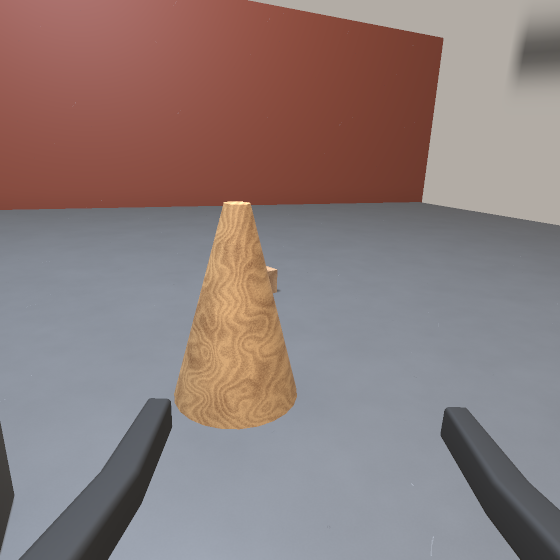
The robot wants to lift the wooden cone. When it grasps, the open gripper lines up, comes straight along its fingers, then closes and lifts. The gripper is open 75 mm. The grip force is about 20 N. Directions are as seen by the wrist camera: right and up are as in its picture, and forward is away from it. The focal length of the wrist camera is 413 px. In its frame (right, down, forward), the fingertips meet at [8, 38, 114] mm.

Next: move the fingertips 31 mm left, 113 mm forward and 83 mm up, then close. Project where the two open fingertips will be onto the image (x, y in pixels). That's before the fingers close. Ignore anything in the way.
[169, 196] and [306, 200]

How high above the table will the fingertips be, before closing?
125 mm

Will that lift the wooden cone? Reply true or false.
false

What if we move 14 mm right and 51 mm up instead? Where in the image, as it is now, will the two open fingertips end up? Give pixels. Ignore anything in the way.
[223, 228] and [493, 237]

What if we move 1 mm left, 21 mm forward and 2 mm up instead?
[185, 388] and [415, 395]

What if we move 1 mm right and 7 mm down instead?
[174, 438] and [445, 446]

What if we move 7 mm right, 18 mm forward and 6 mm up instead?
[209, 376] and [443, 383]

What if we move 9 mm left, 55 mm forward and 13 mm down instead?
[184, 402] and [368, 408]

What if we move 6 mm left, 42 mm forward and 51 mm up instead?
[183, 242] and [382, 249]

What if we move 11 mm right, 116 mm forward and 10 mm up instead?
[246, 328] and [380, 332]
